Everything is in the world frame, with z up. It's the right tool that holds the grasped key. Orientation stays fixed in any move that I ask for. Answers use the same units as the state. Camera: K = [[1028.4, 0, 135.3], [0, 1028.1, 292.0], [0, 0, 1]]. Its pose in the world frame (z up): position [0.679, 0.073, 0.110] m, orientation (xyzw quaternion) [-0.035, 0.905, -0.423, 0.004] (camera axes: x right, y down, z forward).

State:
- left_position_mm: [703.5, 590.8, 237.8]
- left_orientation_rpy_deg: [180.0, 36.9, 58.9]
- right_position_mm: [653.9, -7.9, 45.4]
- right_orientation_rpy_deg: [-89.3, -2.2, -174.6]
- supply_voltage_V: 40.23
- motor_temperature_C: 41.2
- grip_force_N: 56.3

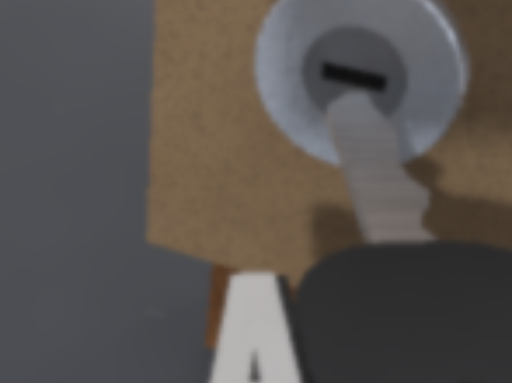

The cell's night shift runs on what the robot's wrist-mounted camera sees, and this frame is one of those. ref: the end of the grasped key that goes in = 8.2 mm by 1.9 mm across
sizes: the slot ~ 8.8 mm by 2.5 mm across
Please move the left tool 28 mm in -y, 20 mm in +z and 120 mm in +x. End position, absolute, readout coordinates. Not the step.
[823.5, 562.8, 257.8]
